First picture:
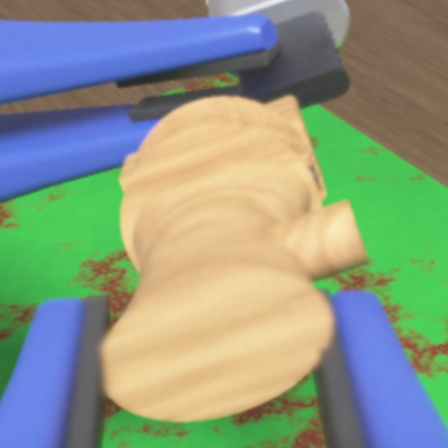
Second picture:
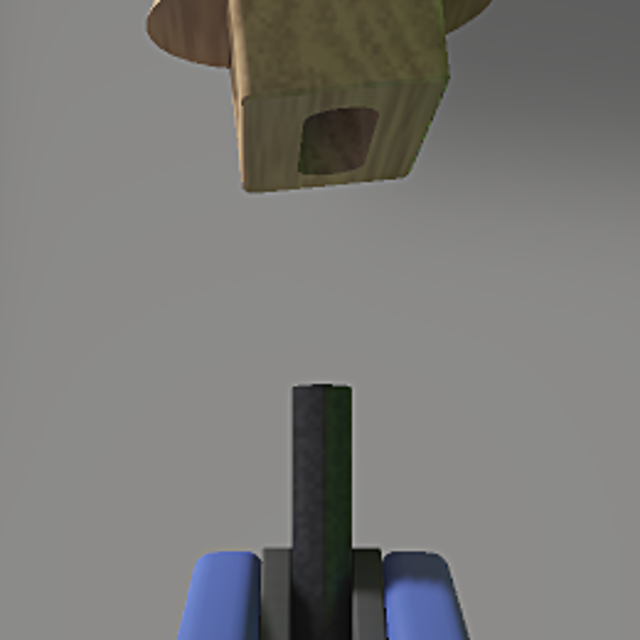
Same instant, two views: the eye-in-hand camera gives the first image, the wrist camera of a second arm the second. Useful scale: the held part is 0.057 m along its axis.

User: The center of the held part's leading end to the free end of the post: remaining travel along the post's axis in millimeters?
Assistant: 15 mm

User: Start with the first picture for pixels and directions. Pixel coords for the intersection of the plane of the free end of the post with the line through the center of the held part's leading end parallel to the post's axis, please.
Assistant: x=221, y=127

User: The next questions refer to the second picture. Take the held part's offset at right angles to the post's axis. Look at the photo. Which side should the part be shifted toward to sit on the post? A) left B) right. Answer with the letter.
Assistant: A

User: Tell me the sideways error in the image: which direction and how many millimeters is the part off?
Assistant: Right, 1 mm

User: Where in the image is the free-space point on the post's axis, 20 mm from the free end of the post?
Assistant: x=321, y=120

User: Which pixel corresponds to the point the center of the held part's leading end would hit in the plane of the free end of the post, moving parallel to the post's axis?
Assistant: x=335, y=378

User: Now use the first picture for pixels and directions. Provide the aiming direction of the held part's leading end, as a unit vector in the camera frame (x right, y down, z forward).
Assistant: [0.03, -0.42, 0.91]

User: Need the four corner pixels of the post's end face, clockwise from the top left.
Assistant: x=238, y=101, x=344, y=66, x=352, y=92, x=247, y=127

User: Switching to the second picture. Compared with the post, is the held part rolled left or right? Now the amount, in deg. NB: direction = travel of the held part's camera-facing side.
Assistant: 2° right

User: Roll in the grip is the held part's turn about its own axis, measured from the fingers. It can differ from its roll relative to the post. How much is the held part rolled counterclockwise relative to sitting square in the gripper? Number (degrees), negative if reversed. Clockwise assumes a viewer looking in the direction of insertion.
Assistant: 20

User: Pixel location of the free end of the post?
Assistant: x=321, y=397

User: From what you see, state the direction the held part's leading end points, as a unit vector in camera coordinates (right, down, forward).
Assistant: [0.11, 0.99, 0.02]

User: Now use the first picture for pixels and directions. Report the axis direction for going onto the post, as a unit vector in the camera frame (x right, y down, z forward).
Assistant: [-0.01, -0.51, 0.86]

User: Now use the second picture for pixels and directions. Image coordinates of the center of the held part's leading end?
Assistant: x=336, y=143

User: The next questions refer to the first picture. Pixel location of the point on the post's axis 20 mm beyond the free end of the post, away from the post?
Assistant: x=308, y=148

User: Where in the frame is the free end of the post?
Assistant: x=295, y=97

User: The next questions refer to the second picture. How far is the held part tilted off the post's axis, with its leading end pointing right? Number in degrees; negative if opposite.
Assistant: 6

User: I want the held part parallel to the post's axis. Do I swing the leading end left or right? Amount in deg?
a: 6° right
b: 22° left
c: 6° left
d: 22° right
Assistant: c

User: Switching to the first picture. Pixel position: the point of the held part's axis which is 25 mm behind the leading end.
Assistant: x=220, y=229

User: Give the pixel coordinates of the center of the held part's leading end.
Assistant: x=223, y=167

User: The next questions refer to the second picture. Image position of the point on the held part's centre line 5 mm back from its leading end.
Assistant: x=327, y=67

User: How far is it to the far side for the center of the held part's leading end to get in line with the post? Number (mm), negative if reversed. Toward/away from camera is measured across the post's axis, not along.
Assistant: 12

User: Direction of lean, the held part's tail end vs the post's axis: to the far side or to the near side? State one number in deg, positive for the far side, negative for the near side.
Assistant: -1

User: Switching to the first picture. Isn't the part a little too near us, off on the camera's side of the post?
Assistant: No

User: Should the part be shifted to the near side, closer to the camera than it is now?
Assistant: Yes
